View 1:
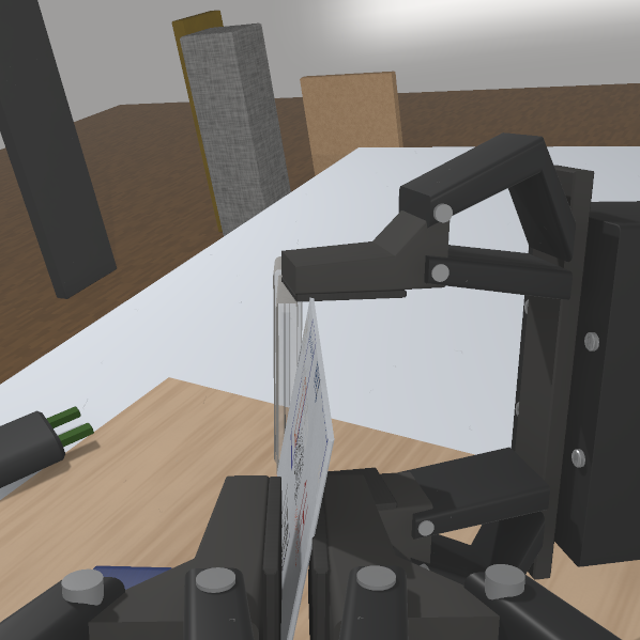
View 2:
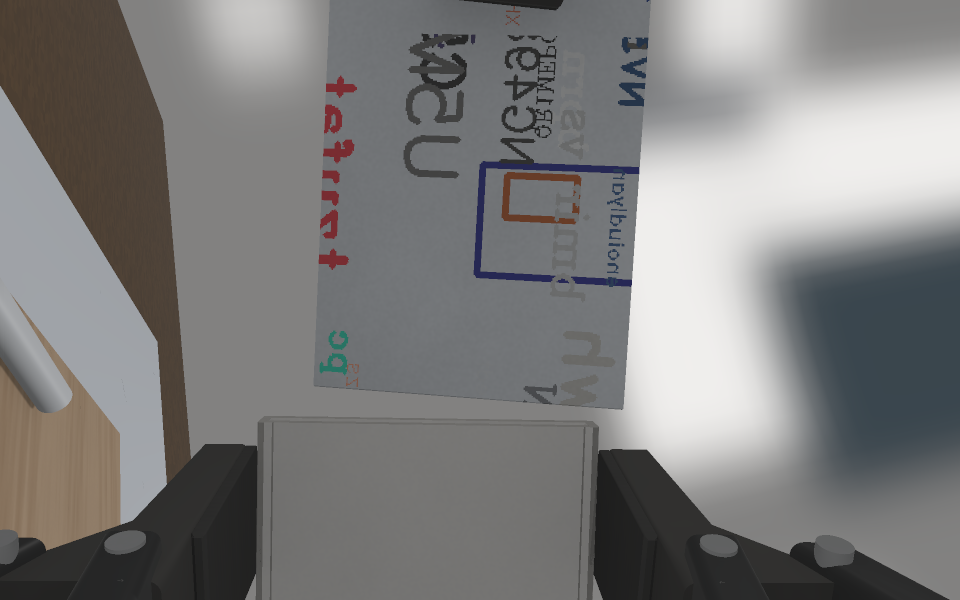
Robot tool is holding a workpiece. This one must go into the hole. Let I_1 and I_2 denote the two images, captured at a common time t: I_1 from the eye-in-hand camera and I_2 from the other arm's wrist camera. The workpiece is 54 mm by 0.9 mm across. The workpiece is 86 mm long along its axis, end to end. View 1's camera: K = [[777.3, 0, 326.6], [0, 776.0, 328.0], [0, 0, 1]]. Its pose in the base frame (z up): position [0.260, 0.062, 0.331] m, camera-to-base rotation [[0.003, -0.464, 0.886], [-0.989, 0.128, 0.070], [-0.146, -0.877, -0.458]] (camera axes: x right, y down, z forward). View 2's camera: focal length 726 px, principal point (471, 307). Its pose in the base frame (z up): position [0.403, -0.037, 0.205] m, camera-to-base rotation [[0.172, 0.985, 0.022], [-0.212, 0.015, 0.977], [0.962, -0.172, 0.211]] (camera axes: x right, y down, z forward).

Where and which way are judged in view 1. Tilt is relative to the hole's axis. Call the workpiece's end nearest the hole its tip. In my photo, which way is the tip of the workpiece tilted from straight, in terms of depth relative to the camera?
Away from the camera
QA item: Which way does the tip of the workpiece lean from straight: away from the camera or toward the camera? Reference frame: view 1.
The tip leans 2° away from the camera.
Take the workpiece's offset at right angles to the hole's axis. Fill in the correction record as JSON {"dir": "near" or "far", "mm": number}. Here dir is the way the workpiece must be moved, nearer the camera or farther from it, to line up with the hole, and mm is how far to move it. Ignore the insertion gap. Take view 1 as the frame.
{"dir": "far", "mm": 6}
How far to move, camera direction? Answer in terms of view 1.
6 mm away from the camera.
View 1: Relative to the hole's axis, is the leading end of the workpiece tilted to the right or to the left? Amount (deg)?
0°
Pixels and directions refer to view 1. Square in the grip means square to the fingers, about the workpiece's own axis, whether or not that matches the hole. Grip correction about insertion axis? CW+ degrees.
-10°
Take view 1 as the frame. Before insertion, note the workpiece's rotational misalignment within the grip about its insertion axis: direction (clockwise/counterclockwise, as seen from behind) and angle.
Clockwise, 10°
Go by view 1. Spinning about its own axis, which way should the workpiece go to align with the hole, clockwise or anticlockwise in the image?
It should go anticlockwise.
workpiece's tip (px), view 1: (292, 403)
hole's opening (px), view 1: (286, 417)
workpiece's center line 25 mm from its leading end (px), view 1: (292, 443)
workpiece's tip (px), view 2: (464, 397)
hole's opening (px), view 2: (430, 421)
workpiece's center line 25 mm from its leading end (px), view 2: (472, 253)
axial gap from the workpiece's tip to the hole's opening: 5 mm
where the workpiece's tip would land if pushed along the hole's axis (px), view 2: (464, 423)
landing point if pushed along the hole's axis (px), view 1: (292, 396)
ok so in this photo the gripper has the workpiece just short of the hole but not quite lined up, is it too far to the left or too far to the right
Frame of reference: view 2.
too far to the right
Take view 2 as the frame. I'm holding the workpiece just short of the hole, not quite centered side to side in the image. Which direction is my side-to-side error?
Rightward.
